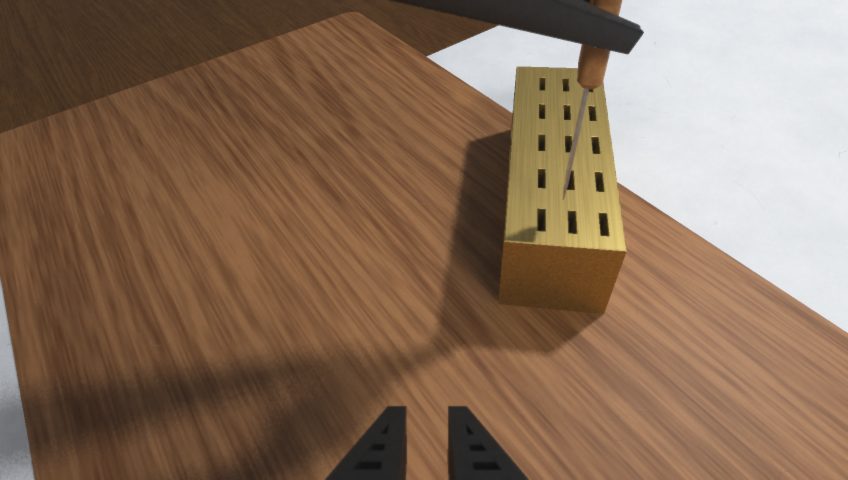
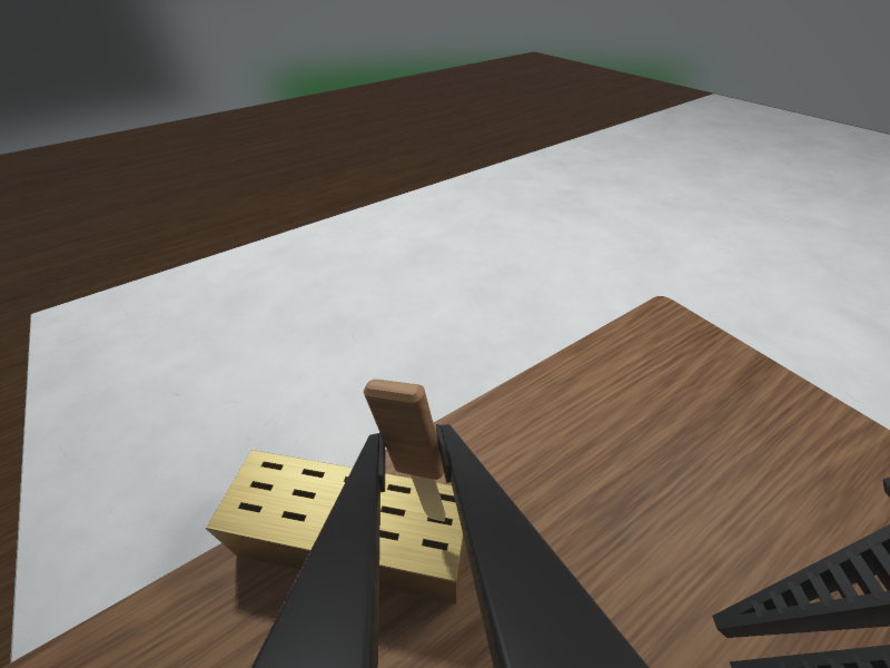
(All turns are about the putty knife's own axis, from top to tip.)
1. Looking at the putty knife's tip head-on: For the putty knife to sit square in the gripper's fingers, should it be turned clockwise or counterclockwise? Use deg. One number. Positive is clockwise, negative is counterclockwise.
25
